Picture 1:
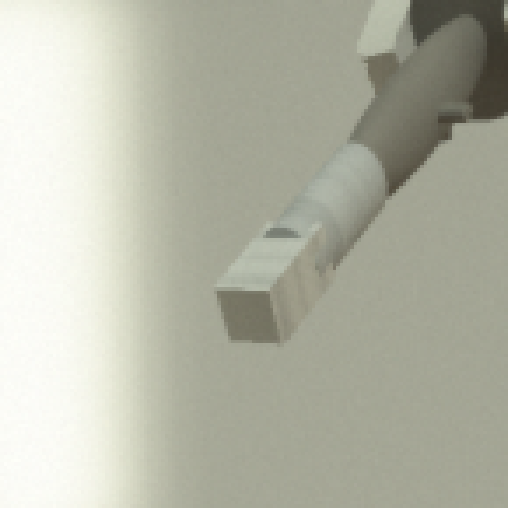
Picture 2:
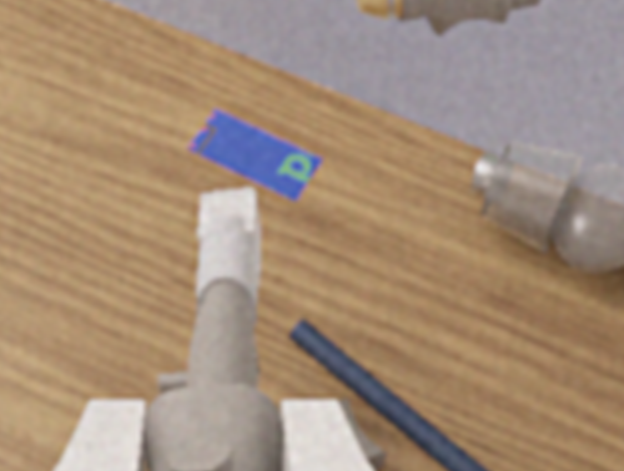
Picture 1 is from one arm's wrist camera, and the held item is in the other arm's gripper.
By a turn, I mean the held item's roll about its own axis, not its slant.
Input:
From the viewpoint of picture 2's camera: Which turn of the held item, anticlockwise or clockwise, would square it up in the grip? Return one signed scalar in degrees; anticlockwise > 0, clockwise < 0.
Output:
-8

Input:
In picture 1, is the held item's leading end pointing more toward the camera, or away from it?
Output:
toward
